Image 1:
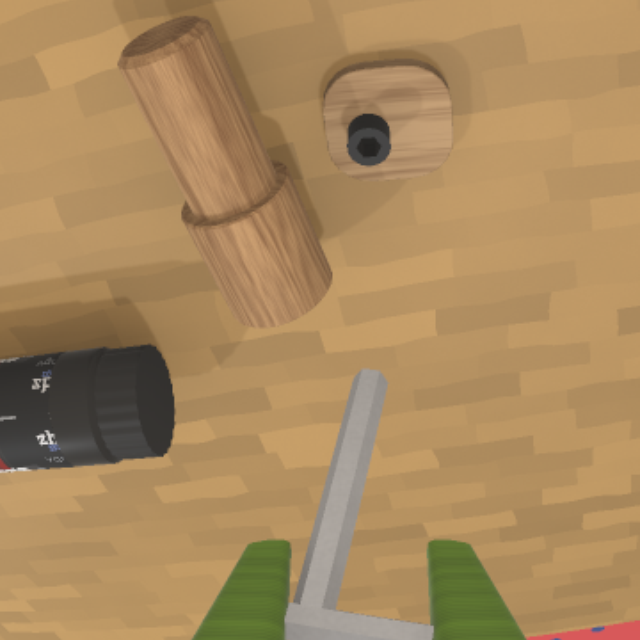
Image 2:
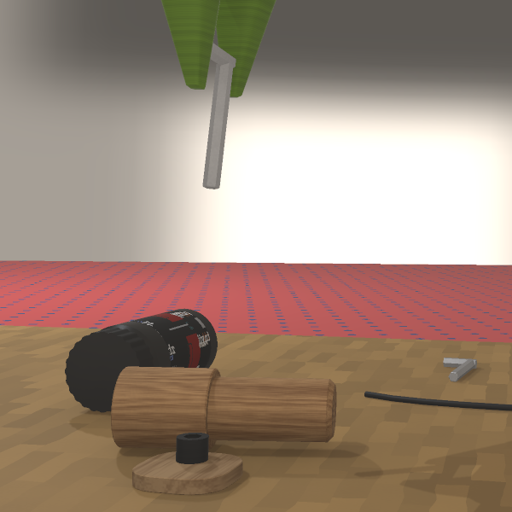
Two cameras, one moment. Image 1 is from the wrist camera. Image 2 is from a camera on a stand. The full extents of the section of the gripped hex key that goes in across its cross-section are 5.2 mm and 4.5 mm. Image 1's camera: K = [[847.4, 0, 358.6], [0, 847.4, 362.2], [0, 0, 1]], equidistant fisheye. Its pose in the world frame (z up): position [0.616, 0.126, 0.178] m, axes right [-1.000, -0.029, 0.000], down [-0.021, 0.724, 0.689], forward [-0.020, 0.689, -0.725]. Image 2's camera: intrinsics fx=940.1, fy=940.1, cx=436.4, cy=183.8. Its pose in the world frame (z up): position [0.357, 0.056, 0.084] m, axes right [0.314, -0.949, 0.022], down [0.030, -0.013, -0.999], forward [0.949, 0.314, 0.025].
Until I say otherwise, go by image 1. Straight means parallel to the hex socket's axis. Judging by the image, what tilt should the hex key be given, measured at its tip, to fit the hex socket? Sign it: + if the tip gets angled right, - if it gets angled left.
-10.7°
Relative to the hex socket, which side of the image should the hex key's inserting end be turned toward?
Left
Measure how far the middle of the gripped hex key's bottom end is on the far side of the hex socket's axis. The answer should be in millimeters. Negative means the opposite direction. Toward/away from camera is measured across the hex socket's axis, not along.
-4
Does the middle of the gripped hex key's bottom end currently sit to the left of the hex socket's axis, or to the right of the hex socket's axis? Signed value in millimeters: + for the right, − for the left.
0
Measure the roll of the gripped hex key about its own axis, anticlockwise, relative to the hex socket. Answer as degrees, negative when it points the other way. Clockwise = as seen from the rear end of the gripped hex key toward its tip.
-5.9
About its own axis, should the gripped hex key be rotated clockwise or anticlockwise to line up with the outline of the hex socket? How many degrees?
anticlockwise, 5.9 deg
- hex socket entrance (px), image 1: [368, 147]
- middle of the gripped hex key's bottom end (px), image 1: [371, 378]
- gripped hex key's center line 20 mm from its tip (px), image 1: [344, 484]
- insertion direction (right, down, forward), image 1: [0.00, -0.69, 0.72]
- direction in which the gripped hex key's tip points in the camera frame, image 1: [0.18, -0.69, 0.70]
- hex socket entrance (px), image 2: [192, 436]
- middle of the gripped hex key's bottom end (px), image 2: [210, 187]
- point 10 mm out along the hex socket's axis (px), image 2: [193, 403]
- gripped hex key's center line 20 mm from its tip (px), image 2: [218, 125]
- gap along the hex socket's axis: 77 mm
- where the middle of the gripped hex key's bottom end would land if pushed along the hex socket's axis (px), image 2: [204, 437]
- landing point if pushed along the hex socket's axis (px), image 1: [367, 132]
